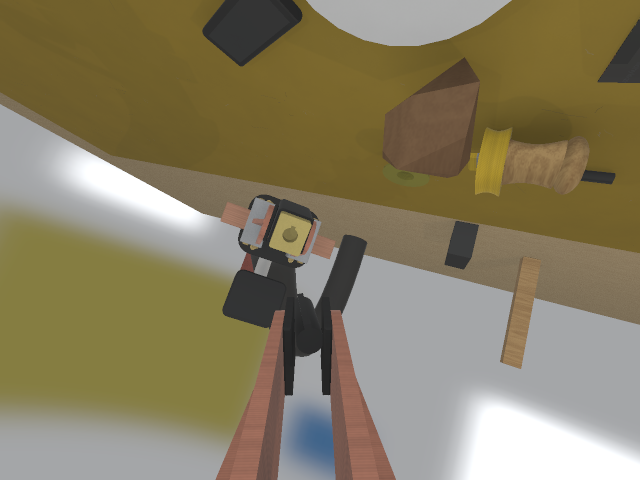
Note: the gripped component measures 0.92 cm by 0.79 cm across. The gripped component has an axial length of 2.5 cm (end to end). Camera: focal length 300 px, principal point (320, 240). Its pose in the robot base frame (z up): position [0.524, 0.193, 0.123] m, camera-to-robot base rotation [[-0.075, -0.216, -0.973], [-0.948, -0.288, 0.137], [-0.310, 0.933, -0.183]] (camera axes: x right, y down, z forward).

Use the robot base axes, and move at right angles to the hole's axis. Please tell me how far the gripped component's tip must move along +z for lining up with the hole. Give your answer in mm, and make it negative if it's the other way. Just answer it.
-6.4
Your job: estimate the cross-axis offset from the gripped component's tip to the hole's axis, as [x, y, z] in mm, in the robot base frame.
[5.4, 6.3, -6.4]
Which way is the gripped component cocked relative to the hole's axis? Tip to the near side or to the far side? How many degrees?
7 degrees to the far side
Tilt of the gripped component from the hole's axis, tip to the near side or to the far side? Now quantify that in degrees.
7 degrees to the far side
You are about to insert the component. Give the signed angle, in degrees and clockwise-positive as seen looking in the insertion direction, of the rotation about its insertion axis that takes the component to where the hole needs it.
+30°
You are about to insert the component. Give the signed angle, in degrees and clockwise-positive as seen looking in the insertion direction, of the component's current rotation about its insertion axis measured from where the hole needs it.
-30°
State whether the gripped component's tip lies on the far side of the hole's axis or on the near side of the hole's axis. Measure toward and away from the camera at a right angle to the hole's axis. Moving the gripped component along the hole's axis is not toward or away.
far side
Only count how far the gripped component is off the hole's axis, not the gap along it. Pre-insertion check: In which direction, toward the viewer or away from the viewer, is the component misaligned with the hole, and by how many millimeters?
Away from the viewer, 9.6 mm
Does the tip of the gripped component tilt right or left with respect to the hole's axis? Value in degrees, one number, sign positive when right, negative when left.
-3
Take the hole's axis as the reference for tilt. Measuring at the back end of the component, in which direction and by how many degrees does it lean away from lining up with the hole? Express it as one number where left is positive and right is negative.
-3°
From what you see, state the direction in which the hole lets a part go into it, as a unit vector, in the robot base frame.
[-0.85, 0.30, -0.43]
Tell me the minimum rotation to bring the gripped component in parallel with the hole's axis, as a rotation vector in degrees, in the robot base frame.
[-3, -8, 0]
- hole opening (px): (290, 235)
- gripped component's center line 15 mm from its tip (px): (306, 325)
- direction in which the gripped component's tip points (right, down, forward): [-0.15, -0.17, 0.97]
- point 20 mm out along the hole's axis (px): (290, 247)
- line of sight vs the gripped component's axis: 23 degrees
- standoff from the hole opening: 59.6 mm
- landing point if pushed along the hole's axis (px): (298, 251)
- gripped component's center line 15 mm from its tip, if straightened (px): (304, 331)
